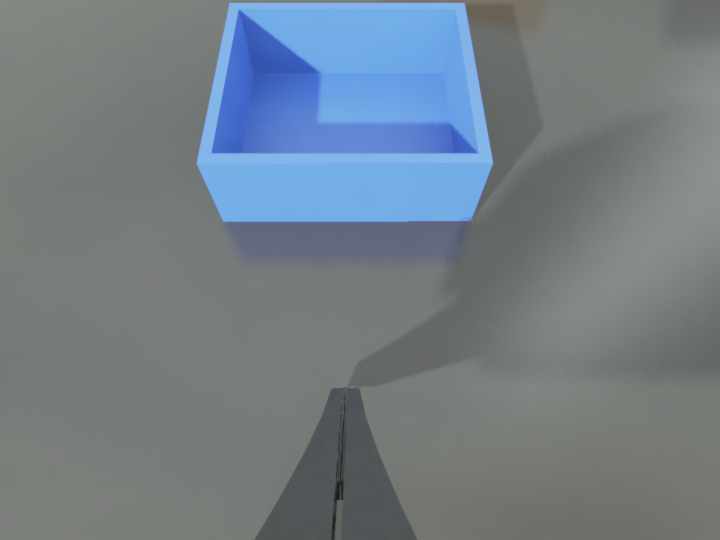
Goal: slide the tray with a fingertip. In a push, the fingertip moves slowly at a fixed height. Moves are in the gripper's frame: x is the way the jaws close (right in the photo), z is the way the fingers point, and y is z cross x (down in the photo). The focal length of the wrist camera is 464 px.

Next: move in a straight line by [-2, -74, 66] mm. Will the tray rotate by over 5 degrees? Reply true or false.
false
